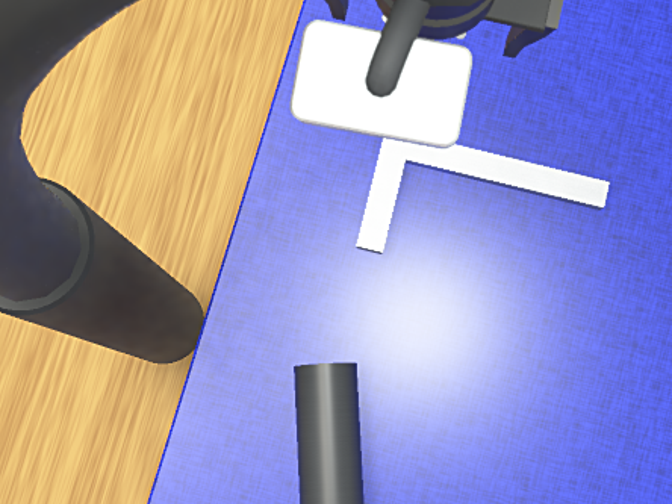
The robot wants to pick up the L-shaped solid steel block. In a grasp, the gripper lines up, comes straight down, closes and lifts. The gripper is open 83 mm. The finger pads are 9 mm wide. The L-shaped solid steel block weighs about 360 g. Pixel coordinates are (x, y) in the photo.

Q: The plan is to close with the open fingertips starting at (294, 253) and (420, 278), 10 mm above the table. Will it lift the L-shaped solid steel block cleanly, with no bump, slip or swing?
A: No.
